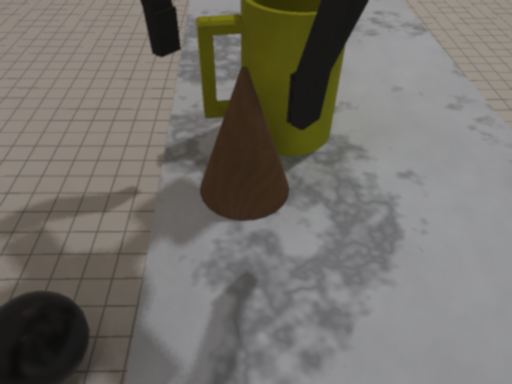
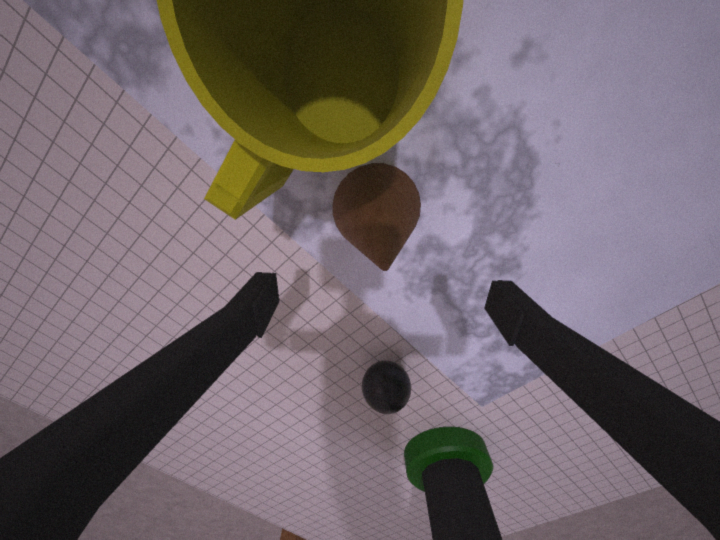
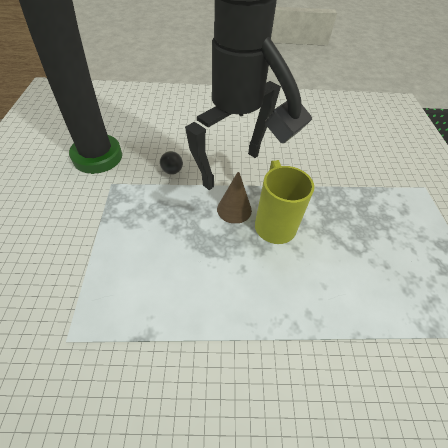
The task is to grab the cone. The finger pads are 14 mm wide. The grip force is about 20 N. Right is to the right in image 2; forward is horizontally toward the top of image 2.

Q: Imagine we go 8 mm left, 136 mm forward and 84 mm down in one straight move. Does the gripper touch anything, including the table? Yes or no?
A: Yes
